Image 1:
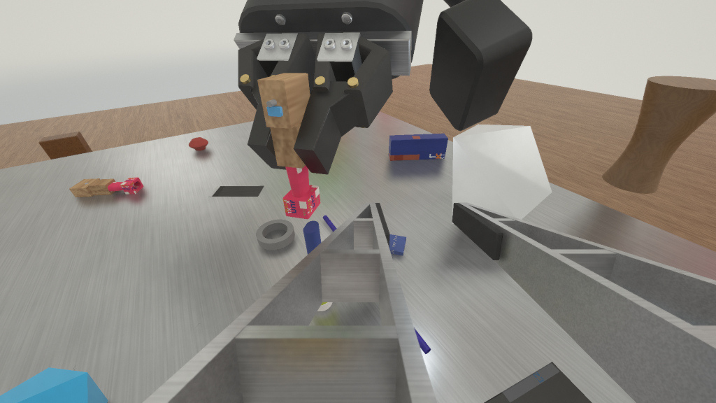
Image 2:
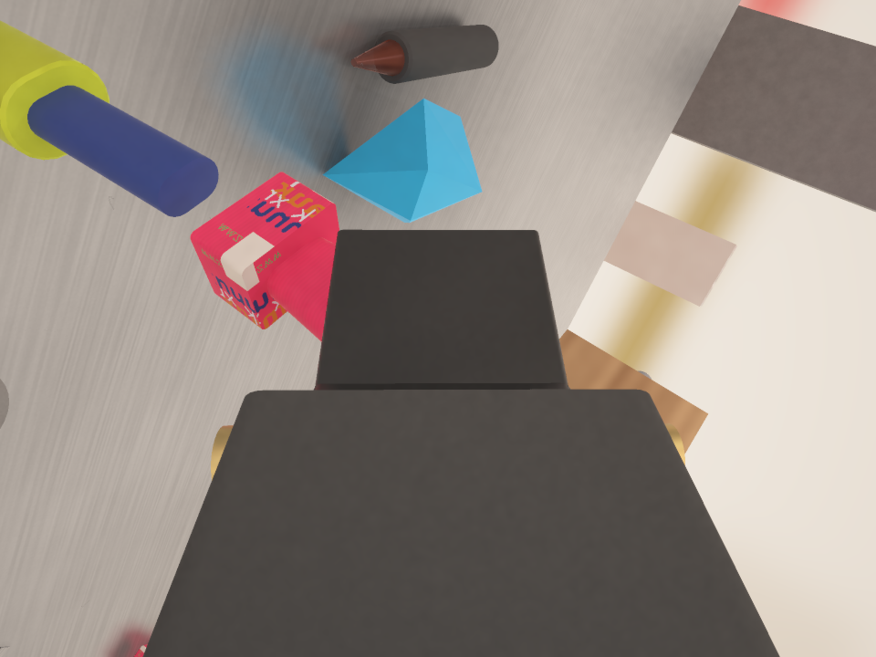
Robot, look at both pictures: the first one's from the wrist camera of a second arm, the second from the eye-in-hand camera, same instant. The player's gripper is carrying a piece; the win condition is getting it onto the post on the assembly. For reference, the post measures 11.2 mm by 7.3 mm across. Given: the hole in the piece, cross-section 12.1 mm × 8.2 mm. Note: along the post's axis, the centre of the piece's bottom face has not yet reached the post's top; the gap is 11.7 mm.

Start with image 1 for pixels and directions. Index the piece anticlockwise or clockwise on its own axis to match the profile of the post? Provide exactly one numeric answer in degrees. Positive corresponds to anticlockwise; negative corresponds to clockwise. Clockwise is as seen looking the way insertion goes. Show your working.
Across its leading end, its midline runs from [292, 207] to [315, 210]
Matched to the post, that would run from [292, 207] to [315, 210]
So it's rolled about 0°
Final answer: 0
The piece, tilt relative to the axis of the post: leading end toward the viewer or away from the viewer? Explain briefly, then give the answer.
If it were straight, the piece would be seen about 55° from end-on
It's seen about 58° from end-on
Its rear end leans 58 - 55 = 3° away from the viewer, so its leading end points toward the viewer
Final answer: Toward
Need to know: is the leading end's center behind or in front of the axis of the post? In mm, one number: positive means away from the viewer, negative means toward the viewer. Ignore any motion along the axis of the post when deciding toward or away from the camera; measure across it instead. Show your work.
Image 1: leading end at [303, 209], post at [310, 226]
Image 2: leading end at [248, 233], post at [189, 187]
Let g be the gap along the axis, d the offset away from image 1's camera, and s the offset to the right in image 1
s ≈ -2.3 mm
In image 1 it looks 10.0 mm out along the axis: 0.78 g + 0.63 d + 0.01 s = 10.0
In image 2 it looks 1.5 mm across the axis (down is positive): 1.0 d - 0.03 s = 1.5
Solving: g = 11.7 mm, d = 1.4 mm
Final answer: 1.4
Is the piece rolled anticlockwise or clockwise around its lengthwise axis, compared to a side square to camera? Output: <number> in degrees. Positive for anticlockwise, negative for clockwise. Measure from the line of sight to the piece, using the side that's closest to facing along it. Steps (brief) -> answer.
Across its leading end, its midline runs from [292, 207] to [315, 210]
Square to the camera, that would run from [291, 211] to [315, 207]
So it's rolled about 29° clockwise
Final answer: -29
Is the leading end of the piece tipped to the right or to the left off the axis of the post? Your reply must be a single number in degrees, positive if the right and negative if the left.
-1
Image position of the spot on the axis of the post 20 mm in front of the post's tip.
[306, 197]
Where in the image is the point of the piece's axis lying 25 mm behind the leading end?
[297, 166]
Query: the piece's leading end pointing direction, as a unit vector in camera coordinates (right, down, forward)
[0.02, 0.84, 0.54]
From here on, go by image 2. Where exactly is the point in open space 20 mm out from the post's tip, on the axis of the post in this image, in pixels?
[286, 243]
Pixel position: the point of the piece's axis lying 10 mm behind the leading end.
[295, 265]
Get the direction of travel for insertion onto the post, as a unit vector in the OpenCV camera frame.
[-0.82, -0.47, 0.33]
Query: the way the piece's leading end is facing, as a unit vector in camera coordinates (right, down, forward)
[-0.78, -0.52, 0.35]
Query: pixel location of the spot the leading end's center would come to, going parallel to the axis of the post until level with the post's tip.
[194, 201]
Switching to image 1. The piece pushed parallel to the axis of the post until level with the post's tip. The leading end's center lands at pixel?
[306, 225]
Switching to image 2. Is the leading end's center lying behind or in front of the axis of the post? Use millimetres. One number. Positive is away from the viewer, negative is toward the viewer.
2.2
